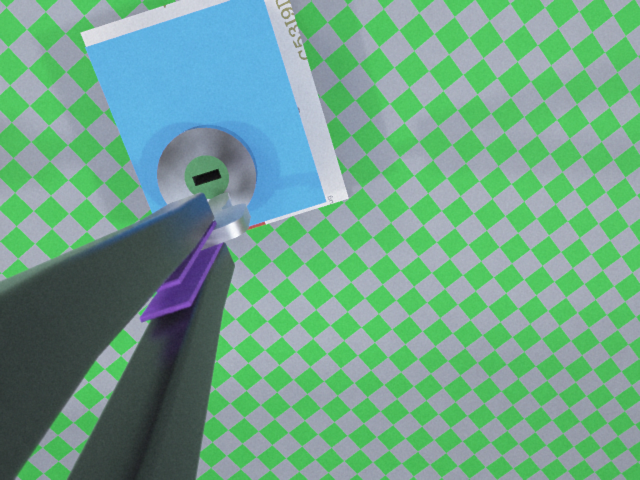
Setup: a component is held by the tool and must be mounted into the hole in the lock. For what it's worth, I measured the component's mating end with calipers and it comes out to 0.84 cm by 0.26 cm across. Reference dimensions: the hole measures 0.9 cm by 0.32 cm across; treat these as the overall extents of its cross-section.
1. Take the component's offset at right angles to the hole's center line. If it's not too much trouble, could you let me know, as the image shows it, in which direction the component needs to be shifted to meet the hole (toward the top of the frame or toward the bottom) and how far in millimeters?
Toward the top of the frame, 6 mm

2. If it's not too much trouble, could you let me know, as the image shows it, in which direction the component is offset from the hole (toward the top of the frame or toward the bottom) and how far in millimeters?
Toward the bottom of the frame, 6 mm

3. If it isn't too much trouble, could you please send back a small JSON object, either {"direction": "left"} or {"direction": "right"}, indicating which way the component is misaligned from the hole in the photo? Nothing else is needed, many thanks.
{"direction": "right"}
